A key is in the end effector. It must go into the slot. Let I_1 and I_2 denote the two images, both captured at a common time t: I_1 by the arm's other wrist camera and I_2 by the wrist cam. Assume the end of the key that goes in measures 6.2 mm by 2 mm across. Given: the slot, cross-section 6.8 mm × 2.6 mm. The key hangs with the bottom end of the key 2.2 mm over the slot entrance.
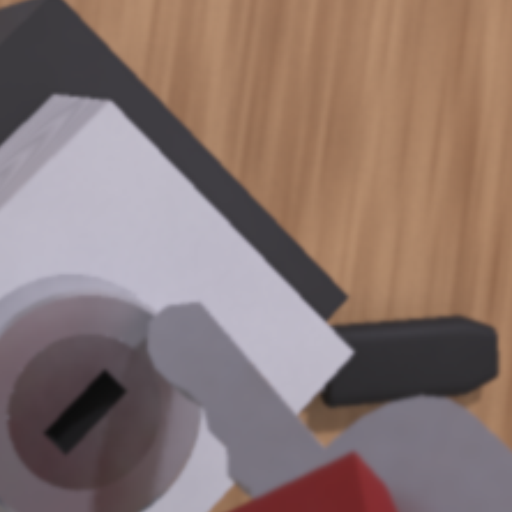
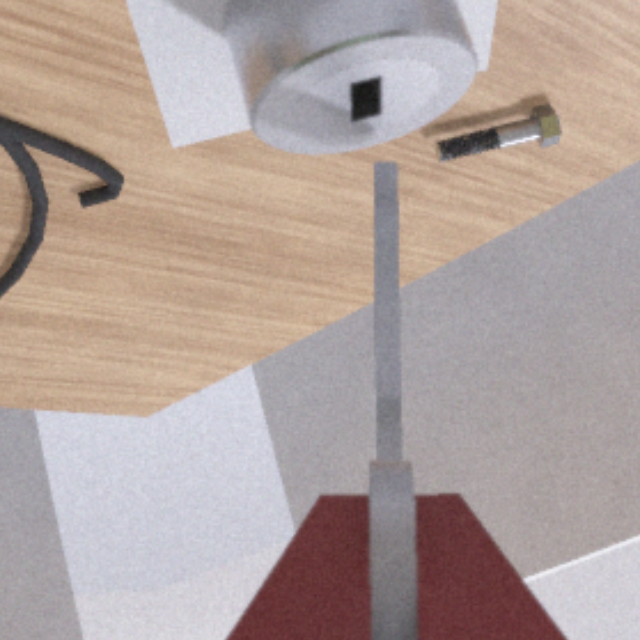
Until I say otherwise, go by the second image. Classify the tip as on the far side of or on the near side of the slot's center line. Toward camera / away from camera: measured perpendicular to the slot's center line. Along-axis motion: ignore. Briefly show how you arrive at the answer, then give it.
The second image: tip at [385, 167], slot at [366, 98]
The first image: tip at [165, 321], slot at [85, 411]
Let g be the gap along the axis, d the offset away from the second image's camera, and s the offset to the right in the second image
s ≈ -0.2 mm
In the second image it looks 6.1 mm out along the axis: 0.9 g + 0.44 d = 6.1
In the first image it looks 9.0 mm across the axis (right is positive): 0.97 d - 0.24 s = 9.0
Solving: g = 2.3 mm, d = 9.2 mm
So: Far side
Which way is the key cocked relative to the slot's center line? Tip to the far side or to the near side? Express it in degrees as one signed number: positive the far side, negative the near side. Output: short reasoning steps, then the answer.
If it were straight, the key would be seen about 67° from end-on
It's seen about 60° from end-on
Its tail end leans 67 - 60 = 7° to the near side, so its tip points to the far side
So: 7
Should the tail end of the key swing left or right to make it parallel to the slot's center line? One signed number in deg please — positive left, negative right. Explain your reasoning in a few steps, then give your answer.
Tip at [385, 167]
30 mm back along its center line: [388, 510]
If it were straight, that would be at [489, 503]
The difference has a component of 96.4 px left
At about 13.02 px/mm, that's 96.4 / 13.02 = 7.4 mm
Its tail end leans asin(7.4 / 30) = 14° that way, so its tip points right
So: -14
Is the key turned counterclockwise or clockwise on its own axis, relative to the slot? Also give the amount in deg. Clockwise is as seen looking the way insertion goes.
Clockwise, 2°
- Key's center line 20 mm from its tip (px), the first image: [257, 440]
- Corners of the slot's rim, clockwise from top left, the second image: [349, 82], [382, 74], [382, 114], [351, 121]
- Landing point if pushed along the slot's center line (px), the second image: [378, 144]
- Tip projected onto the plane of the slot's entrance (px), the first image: [159, 317]
